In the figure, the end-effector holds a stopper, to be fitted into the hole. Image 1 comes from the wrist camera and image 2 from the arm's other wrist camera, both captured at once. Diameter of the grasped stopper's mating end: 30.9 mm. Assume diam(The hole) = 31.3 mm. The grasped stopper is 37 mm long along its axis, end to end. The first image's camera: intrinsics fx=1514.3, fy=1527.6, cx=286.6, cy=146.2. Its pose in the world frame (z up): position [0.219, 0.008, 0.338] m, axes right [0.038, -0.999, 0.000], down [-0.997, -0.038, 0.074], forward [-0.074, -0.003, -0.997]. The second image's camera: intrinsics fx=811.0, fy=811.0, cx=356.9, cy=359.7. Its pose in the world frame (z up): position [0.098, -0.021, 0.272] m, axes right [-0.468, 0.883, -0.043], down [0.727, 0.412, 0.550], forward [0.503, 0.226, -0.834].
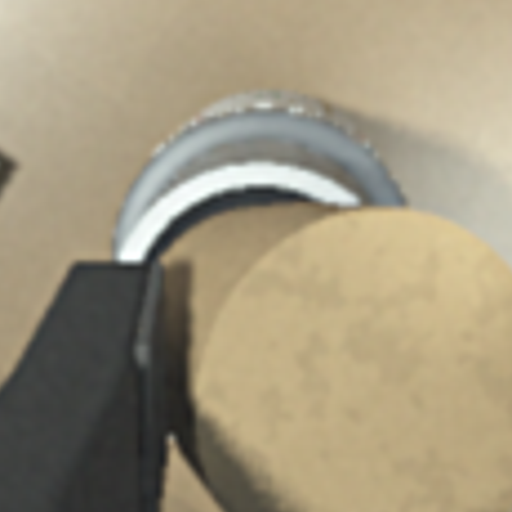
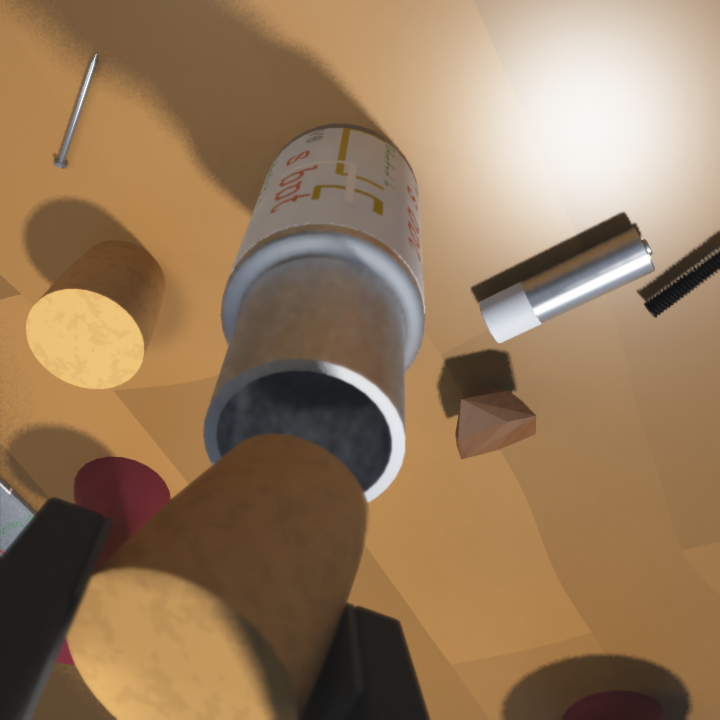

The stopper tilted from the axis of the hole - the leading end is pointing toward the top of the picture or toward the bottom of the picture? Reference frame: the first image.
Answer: Down

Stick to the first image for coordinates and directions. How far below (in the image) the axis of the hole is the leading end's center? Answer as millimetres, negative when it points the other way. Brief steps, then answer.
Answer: Leading end at (257, 331), hole at (259, 316)
Gap along the axis ≈ 14.6 mm
Pushed straight in, it lands at (259, 307)
Its miss has a component of 9.4 px toward the top of the picture
Scale that way ≈ 8.41 px/mm
Offset = 9.4 / 8.41 = 1.1 mm
So: -1.1

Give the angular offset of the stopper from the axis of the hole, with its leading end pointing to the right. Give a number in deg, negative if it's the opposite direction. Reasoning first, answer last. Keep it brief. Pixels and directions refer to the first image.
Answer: Leading end at (257, 331)
30 mm back along its center line: (352, 384)
If it were straight, that would be at (250, 397)
The difference has a component of 102.6 px to the right
At about 11.15 px/mm, that's 102.6 / 11.15 = 9.2 mm
Its rear end leans asin(9.2 / 30) = 18° that way, so its leading end points to the left
So: -18
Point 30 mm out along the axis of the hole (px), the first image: (254, 373)
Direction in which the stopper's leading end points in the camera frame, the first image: [-0.31, -0.04, 0.95]
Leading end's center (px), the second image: (292, 505)
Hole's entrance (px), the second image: (304, 443)
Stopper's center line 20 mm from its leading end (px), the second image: (237, 585)
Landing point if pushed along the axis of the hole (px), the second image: (301, 447)

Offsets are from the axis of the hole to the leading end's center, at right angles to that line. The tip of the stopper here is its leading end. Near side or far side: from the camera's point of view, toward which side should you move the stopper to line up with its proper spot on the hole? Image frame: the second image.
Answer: Near side
